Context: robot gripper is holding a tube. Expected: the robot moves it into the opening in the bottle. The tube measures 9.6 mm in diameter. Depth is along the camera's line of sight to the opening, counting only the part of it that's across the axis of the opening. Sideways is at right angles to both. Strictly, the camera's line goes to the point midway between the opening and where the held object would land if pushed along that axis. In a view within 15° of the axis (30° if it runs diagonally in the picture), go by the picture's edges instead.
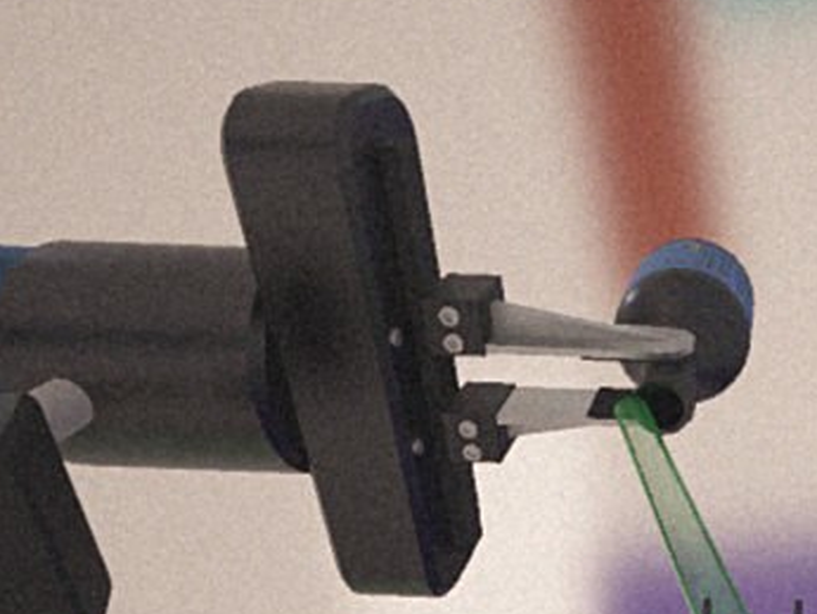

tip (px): x=631, y=412
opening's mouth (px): x=661, y=408
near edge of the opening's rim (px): x=668, y=388
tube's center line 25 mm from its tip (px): x=646, y=446
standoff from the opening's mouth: 3 mm
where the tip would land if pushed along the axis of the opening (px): x=633, y=408
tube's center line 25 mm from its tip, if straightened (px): x=616, y=454

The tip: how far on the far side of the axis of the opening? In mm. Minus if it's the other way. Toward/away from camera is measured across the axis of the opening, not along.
+3

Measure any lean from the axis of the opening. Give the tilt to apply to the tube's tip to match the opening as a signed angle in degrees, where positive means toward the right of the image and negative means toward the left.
+15°

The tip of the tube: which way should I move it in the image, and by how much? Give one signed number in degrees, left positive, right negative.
-15°

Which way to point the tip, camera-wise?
Toward the camera.

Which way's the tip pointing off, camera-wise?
Away from the camera.
